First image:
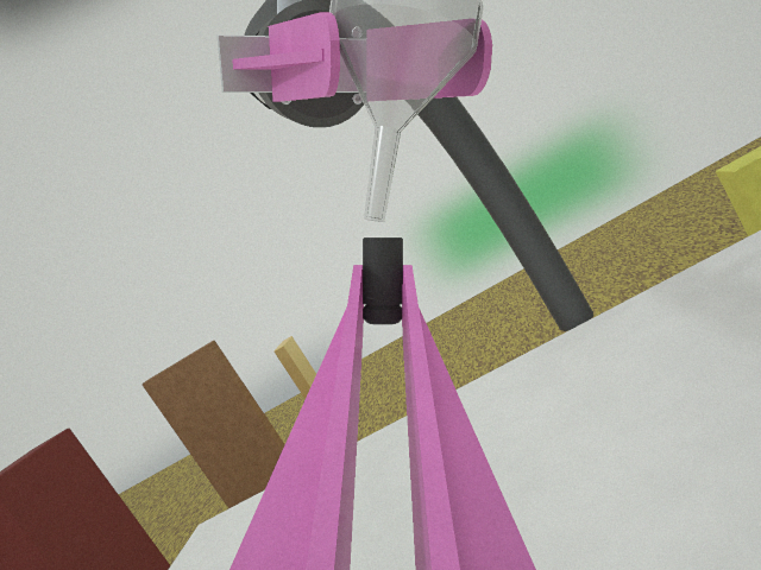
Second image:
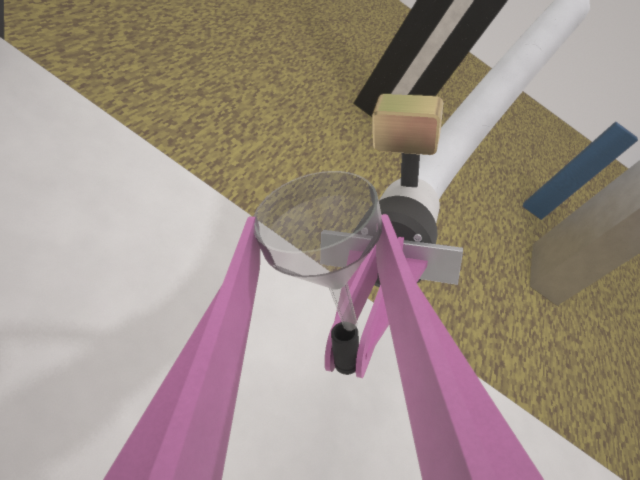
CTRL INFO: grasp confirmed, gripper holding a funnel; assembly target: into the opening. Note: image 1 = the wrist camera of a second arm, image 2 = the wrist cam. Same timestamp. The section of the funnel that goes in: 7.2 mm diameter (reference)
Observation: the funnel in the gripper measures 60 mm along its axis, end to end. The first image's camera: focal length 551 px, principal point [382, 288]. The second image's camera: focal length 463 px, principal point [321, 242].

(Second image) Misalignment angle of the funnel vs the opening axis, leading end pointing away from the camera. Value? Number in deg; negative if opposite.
-1.8
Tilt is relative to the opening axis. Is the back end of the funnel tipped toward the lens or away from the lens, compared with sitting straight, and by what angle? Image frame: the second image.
Away from the lens, 1.8°
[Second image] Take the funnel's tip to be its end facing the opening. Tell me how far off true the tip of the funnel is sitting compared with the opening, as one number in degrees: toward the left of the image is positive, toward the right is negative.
-8.8°
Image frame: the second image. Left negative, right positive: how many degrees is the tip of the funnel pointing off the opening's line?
8.8°
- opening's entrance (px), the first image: [382, 237]
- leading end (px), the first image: [374, 220]
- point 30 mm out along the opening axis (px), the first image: [382, 128]
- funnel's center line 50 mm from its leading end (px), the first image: [402, 37]
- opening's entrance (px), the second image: [344, 332]
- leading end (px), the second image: [350, 324]
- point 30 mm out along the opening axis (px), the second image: [340, 282]
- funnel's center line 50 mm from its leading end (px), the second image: [320, 230]
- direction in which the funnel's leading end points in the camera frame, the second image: [0.23, 0.73, 0.64]
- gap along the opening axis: 4.7 mm
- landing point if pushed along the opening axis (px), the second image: [350, 331]
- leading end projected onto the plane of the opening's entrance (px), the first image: [374, 237]
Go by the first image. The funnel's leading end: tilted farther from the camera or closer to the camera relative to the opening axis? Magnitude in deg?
closer, 0.9°
